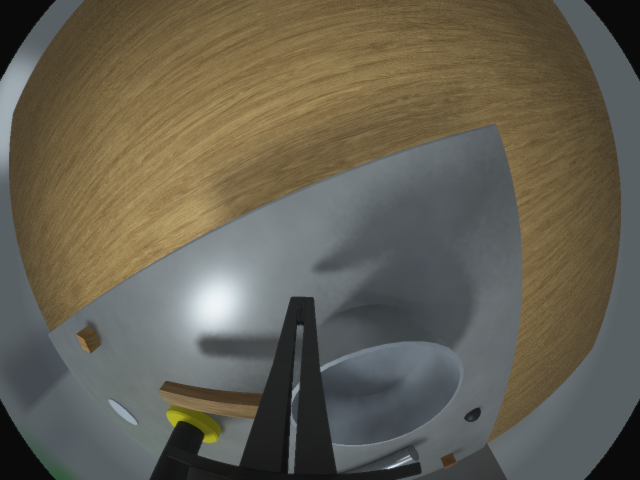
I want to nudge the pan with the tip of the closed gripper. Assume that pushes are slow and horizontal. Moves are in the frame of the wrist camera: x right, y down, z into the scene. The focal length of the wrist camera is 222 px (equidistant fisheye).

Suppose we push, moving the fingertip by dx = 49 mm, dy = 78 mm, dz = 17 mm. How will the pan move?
It slides along with almost no turn.

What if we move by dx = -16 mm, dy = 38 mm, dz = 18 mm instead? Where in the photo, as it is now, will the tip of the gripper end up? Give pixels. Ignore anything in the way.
(285, 335)

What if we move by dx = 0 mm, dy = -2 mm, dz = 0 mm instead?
(302, 295)

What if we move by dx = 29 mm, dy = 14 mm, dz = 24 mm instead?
(339, 307)

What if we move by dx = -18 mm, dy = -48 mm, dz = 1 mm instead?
(276, 230)

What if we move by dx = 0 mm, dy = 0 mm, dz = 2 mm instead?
(302, 298)

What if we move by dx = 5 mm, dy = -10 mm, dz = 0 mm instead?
(308, 285)

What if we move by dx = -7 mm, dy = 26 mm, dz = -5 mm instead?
(293, 334)
